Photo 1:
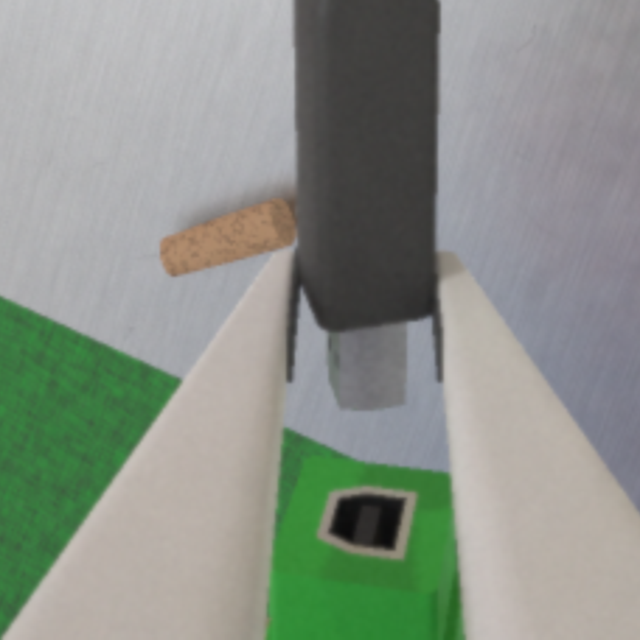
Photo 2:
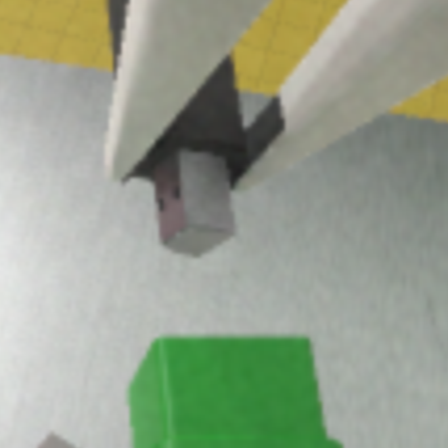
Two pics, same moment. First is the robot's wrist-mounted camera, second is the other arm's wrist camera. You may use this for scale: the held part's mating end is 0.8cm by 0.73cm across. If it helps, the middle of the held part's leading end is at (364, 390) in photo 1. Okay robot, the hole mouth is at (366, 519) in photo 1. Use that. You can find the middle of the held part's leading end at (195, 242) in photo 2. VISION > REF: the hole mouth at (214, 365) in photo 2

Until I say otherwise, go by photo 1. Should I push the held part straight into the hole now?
No. Roll the held part 26° clockwise, as seen from its tail end. Then guide it straight in.
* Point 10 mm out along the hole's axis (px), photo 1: (366, 447)
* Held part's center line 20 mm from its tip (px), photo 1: (364, 232)
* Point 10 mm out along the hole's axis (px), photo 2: (204, 293)
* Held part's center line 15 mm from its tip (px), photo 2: (183, 145)
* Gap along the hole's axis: 17.6 mm
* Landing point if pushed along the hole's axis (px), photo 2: (211, 366)
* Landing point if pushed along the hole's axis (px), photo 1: (364, 518)
